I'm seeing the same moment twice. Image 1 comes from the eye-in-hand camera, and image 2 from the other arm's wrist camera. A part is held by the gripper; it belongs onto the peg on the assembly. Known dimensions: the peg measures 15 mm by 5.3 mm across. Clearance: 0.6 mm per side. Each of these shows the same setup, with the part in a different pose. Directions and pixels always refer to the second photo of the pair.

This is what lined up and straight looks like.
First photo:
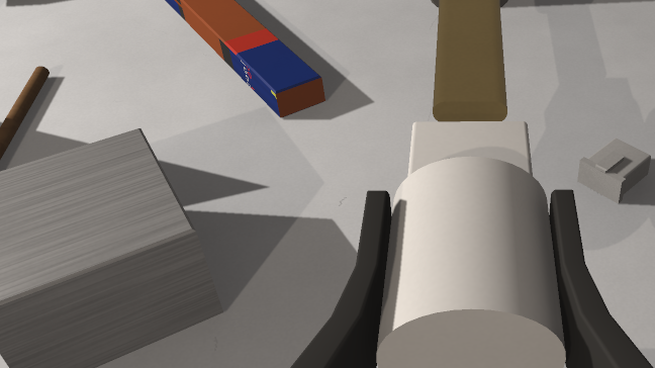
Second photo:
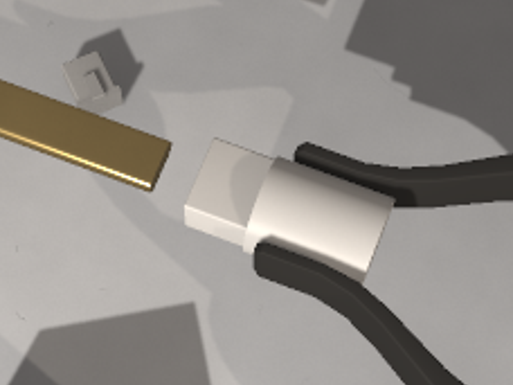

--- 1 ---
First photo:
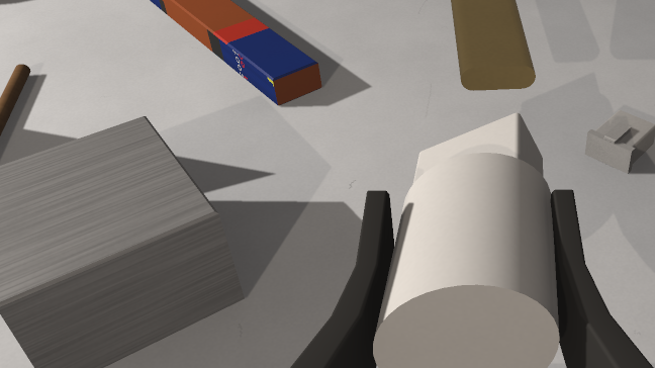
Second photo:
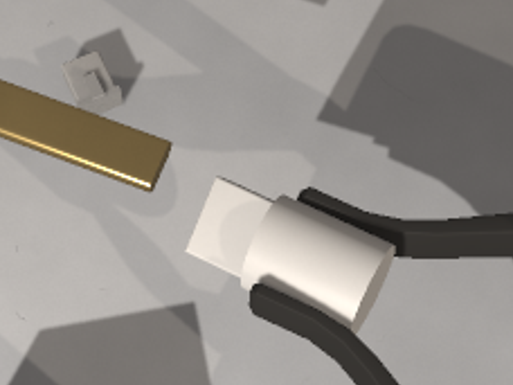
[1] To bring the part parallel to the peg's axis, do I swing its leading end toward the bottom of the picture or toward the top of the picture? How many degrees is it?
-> 4° down
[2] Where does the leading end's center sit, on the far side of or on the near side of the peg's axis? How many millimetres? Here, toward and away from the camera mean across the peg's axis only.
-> 5.0 mm to the far side
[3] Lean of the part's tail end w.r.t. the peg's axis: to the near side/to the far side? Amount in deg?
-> 8° to the near side
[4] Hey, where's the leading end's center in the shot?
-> x=206, y=215
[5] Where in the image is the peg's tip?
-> x=160, y=167

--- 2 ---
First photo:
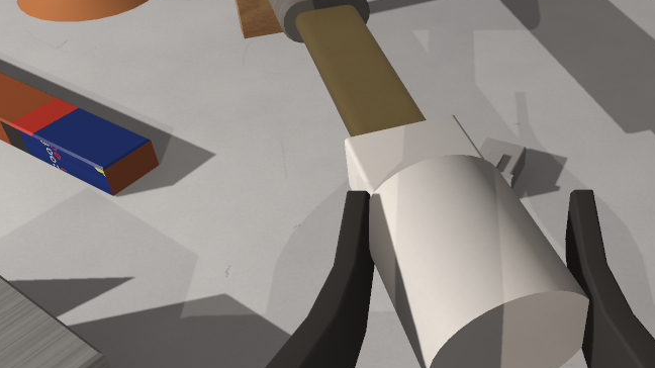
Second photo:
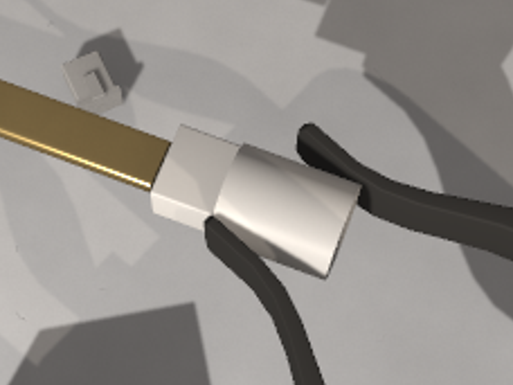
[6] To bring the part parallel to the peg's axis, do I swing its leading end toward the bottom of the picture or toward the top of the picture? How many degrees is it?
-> 0°
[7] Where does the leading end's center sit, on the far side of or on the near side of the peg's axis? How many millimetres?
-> 0.4 mm to the near side
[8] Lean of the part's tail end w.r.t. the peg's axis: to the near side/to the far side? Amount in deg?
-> 0°
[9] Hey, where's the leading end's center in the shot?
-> x=166, y=168
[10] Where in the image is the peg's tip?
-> x=160, y=167

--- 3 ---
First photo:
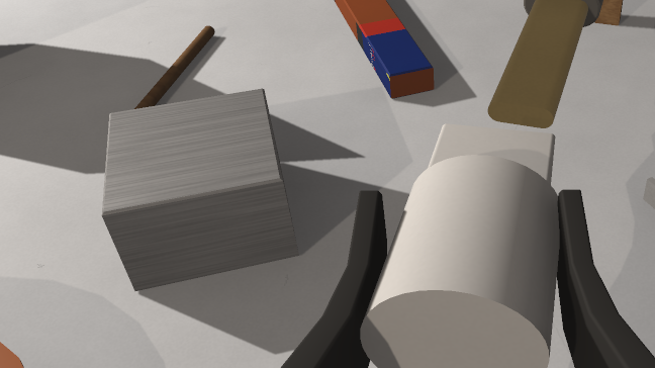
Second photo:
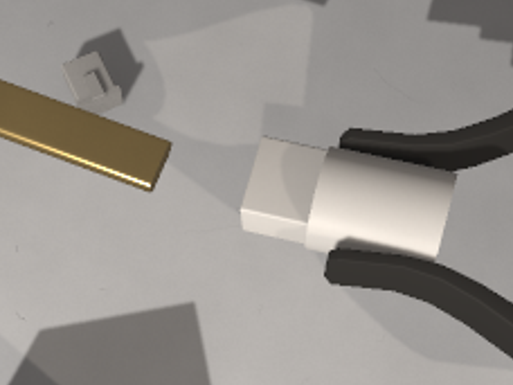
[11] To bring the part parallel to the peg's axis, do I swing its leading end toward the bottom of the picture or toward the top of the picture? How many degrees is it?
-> 7° up
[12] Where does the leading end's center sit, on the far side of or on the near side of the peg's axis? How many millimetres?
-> 7.1 mm to the near side
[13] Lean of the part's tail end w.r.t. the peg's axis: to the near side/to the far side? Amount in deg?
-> 1° to the near side
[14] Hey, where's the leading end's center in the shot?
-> x=251, y=183
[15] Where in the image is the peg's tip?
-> x=160, y=167

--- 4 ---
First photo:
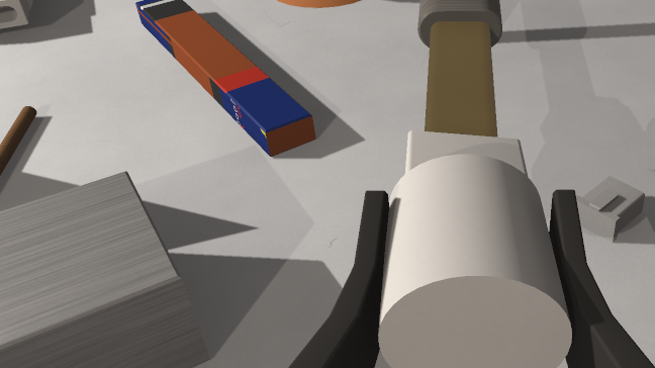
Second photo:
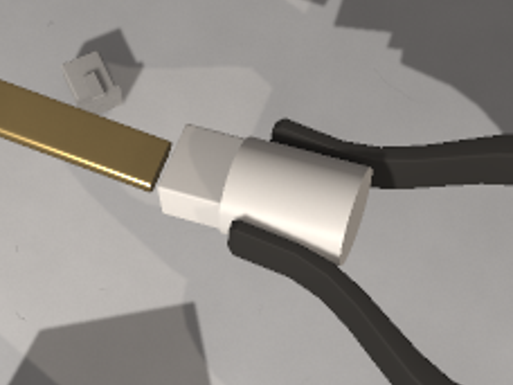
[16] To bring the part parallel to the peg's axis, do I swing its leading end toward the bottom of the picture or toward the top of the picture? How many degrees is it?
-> 5° up
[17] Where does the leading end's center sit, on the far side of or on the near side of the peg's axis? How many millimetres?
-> 1.6 mm to the near side
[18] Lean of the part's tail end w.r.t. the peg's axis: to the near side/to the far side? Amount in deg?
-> 5° to the near side
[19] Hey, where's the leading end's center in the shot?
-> x=174, y=168
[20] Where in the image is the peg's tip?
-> x=160, y=167
